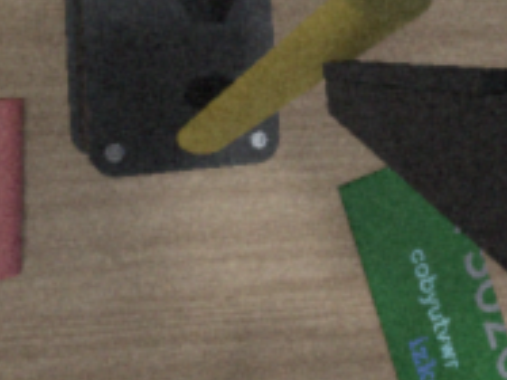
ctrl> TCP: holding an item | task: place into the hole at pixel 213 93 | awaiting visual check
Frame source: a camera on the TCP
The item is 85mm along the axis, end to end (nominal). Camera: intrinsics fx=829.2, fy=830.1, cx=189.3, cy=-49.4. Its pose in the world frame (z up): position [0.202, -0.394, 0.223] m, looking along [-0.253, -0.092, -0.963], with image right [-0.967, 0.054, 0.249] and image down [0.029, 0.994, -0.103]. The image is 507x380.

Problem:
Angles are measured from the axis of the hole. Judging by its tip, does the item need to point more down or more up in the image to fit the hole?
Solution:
up
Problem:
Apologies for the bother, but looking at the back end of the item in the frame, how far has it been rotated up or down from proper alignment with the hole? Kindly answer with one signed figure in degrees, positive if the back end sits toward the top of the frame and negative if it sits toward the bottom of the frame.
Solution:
+16°
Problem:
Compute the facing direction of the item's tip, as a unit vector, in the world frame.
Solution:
[0.02, 0.30, -0.95]
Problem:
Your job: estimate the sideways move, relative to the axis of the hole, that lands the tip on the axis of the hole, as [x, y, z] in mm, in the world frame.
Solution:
[-6.9, -7.6, 0.0]
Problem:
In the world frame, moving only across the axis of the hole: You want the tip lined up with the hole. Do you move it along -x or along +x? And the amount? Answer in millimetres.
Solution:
-x, 6.9 mm
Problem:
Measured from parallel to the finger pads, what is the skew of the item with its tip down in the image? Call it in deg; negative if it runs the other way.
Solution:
17
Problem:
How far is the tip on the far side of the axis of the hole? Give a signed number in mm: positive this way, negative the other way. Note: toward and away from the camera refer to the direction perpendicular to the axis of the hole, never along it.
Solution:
-3.7
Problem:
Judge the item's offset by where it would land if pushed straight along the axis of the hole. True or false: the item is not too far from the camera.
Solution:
True
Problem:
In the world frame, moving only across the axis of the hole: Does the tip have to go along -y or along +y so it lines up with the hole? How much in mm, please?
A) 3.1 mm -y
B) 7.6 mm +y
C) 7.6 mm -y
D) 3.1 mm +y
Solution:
C
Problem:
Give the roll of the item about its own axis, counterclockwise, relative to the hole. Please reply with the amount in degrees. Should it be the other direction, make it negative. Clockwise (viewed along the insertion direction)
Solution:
0
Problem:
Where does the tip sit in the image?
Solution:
(203,137)
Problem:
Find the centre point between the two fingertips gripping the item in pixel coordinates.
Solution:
(333,20)
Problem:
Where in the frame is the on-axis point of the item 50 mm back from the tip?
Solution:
(286,73)
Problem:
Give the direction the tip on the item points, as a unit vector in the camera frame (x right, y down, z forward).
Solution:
[-0.24, 0.39, 0.89]
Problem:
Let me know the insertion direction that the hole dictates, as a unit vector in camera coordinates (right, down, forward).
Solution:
[-0.25, 0.10, 0.96]
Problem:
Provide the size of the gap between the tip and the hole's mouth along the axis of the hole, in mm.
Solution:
15.2 mm
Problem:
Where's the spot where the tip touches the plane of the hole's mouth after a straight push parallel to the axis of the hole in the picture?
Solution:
(185,129)
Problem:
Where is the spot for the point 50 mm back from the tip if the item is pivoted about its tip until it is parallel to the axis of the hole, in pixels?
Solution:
(293,175)
